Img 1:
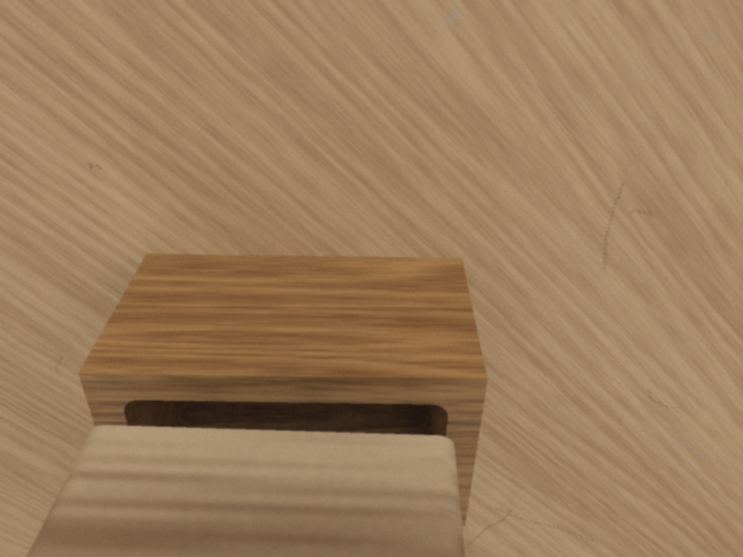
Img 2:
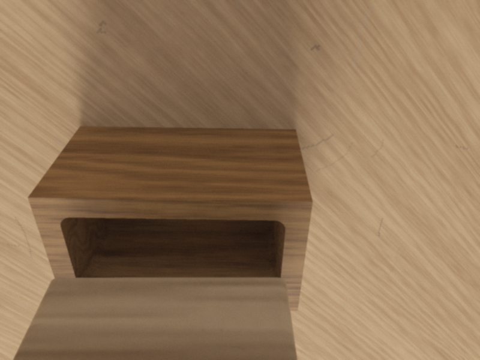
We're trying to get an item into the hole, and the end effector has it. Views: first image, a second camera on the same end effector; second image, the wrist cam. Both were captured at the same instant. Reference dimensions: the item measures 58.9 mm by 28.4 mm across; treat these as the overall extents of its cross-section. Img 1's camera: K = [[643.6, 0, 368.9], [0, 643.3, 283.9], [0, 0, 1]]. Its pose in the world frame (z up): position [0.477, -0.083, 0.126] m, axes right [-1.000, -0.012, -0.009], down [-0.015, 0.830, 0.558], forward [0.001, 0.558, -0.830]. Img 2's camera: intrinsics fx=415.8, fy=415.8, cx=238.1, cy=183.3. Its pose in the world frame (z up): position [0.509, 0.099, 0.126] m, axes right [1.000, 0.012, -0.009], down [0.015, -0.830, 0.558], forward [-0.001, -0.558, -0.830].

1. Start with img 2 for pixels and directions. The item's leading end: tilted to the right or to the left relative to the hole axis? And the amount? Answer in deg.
left, 1.2 degrees

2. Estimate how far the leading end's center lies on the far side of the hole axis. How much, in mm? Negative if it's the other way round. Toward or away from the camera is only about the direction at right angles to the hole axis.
+7.2

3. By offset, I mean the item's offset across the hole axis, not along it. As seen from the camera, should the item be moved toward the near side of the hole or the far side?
near
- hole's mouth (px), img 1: [289, 457]
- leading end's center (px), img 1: [276, 487]
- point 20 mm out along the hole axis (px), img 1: [276, 549]
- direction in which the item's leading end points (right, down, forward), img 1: [0.03, -0.56, 0.83]
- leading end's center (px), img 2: [172, 315]
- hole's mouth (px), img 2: [176, 259]
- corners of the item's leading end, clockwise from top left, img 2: [47, 277], [287, 277], [279, 347], [72, 348]
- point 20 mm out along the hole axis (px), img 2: [165, 318]
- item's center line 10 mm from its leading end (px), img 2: [167, 348]
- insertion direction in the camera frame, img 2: [0.01, -0.56, 0.83]
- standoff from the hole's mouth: 13.2 mm
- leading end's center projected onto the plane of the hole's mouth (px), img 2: [179, 278]
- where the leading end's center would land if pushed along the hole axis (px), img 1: [285, 430]
